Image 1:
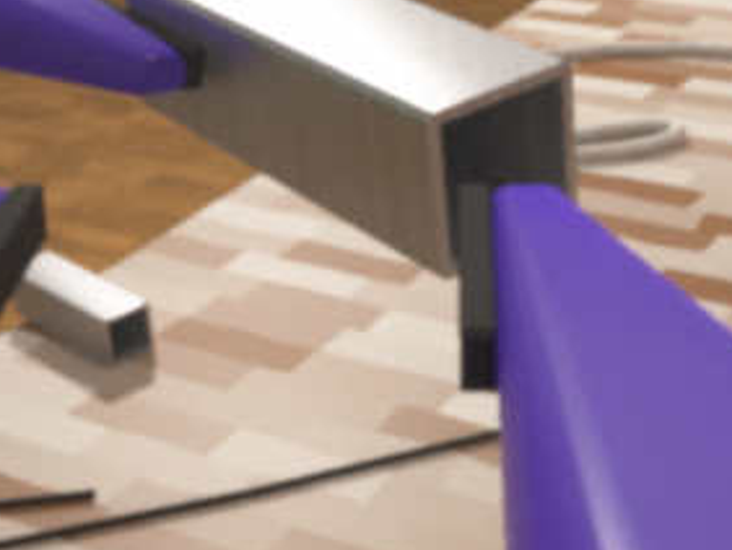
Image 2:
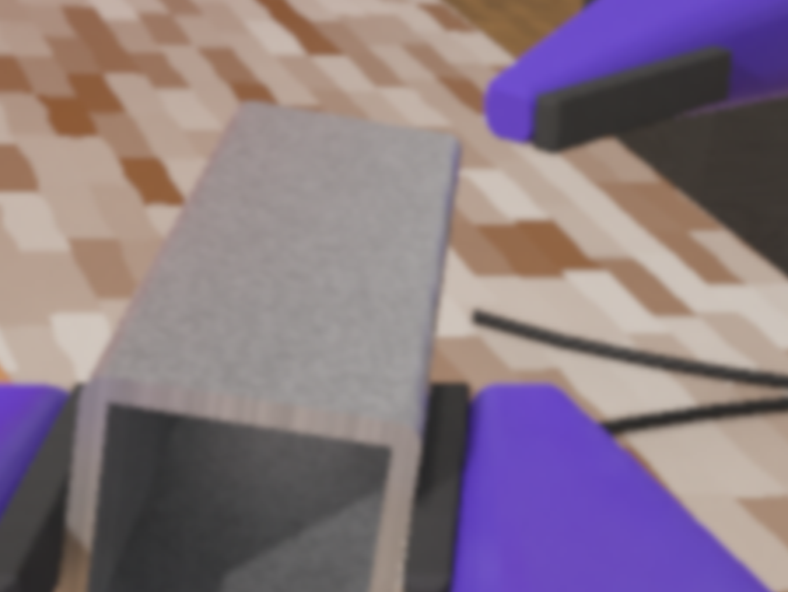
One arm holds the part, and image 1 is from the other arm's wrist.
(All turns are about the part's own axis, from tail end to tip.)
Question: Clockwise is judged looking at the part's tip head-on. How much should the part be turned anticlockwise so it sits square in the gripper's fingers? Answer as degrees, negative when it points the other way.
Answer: -10
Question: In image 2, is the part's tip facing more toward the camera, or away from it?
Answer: Away
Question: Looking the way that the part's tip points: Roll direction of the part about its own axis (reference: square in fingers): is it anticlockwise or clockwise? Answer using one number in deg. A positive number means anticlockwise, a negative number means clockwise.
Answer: -10
